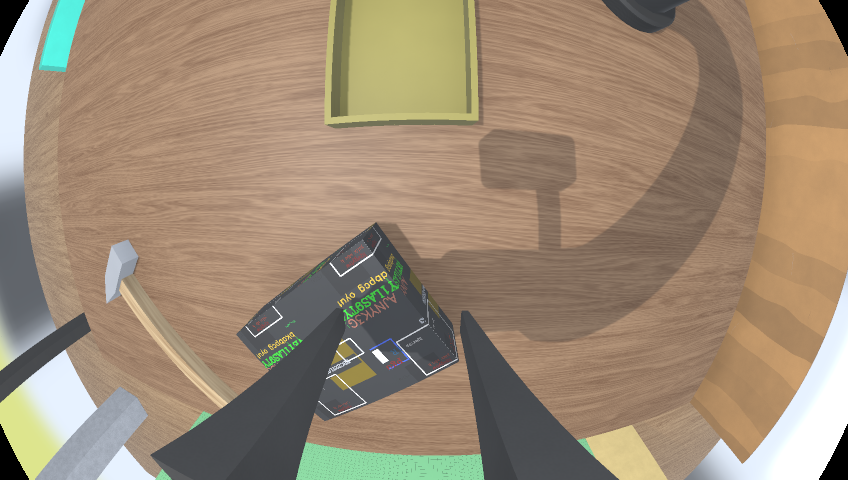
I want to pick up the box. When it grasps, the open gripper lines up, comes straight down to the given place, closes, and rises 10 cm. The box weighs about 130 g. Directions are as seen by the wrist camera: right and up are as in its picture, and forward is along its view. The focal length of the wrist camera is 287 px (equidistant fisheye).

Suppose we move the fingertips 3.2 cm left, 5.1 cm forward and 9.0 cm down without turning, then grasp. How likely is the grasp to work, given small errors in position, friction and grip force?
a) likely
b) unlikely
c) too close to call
b
